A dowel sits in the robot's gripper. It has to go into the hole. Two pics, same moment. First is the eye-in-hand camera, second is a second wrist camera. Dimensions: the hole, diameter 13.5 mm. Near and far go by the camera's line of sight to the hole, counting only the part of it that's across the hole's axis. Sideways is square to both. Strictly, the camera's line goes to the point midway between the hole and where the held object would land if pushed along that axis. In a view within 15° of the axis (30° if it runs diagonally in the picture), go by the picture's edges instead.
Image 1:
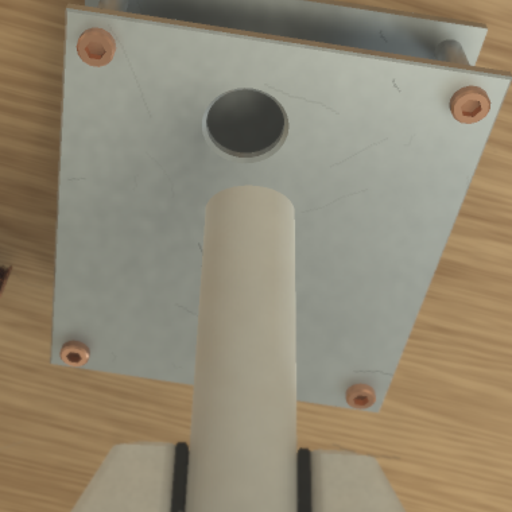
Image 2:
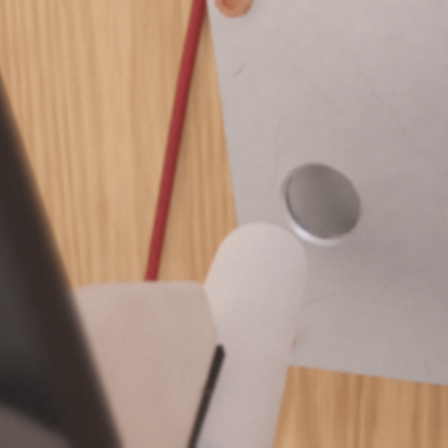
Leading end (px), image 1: (249, 212)
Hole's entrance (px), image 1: (245, 126)
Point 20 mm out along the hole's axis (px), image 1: (241, 193)
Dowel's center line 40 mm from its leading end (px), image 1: (241, 482)
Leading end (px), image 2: (261, 266)
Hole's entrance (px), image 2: (320, 204)
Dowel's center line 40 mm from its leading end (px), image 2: (210, 434)
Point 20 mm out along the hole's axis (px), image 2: (268, 262)
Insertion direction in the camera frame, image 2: [0.33, -0.27, 0.90]
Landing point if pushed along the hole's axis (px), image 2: (323, 197)
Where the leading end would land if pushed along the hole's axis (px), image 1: (252, 131)

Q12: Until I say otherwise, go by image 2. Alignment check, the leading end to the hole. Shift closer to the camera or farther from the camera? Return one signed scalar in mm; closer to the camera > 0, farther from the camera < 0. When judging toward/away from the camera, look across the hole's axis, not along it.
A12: -1.5

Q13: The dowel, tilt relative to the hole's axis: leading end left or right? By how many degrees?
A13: Left, 11.3°

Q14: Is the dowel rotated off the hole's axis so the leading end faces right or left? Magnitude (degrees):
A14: Left, 11.3°

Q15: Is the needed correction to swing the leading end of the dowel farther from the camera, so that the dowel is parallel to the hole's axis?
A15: No

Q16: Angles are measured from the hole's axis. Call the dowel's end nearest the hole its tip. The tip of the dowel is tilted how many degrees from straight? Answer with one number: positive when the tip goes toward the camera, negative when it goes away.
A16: -14.9°
